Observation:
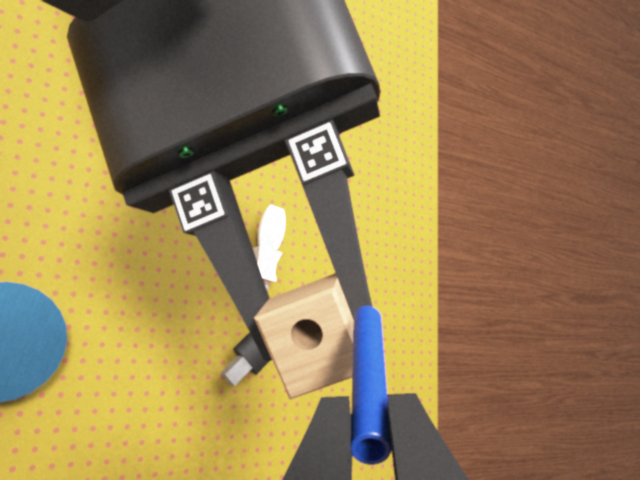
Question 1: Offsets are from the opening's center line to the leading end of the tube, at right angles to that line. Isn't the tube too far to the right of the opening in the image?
Yes
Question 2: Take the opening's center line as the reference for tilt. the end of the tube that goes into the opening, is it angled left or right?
left
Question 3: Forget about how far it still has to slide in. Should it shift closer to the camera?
No
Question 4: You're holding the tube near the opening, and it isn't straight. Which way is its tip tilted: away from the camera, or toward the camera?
toward
